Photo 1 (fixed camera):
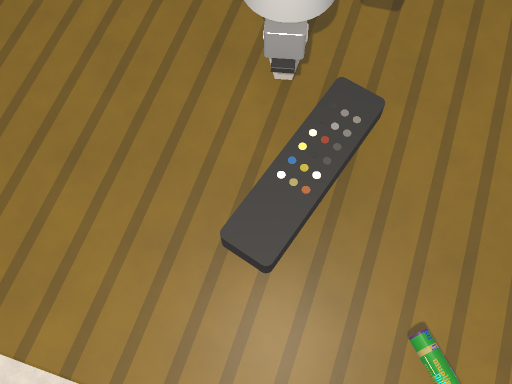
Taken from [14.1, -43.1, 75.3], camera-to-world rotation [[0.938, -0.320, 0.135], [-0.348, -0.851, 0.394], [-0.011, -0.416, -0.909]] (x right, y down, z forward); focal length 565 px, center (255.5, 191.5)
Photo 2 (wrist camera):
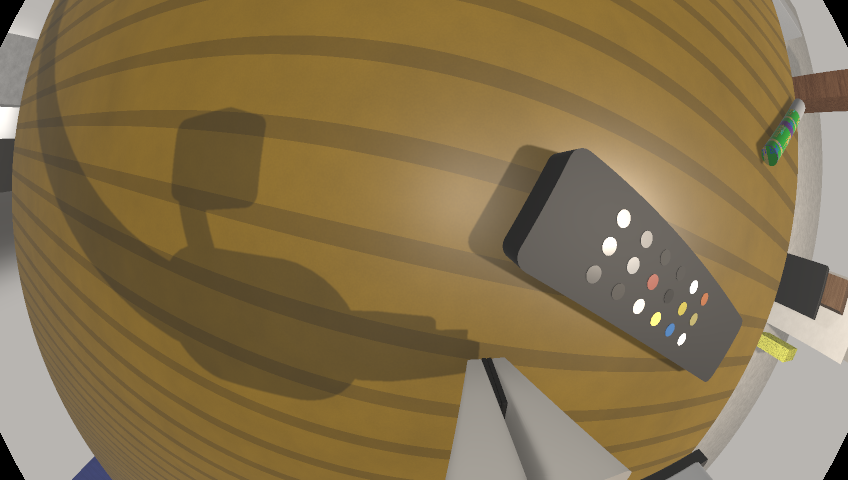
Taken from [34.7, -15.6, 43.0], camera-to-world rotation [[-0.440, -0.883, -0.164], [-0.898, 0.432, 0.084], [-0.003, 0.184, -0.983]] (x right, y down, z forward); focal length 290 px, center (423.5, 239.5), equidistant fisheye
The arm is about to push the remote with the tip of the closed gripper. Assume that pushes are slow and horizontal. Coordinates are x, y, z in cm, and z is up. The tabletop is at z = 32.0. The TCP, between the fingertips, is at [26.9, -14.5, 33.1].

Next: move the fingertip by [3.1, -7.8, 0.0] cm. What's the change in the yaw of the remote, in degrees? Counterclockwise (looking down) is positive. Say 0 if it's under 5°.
-25

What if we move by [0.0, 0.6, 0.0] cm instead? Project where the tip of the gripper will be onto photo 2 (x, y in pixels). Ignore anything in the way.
[471, 378]

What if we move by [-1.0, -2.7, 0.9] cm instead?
[556, 374]

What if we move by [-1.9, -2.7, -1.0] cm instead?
[545, 364]
